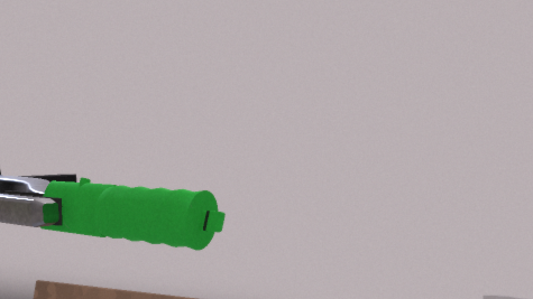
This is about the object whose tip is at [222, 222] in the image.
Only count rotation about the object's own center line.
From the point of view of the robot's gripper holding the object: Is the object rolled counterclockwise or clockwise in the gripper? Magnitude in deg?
Counterclockwise, 18°
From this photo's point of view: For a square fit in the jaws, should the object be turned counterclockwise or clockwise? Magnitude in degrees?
Counterclockwise, 18°
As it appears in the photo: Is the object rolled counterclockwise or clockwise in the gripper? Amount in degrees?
Clockwise, 18°
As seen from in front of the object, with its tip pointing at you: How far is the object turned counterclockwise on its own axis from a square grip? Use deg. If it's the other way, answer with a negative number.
-18
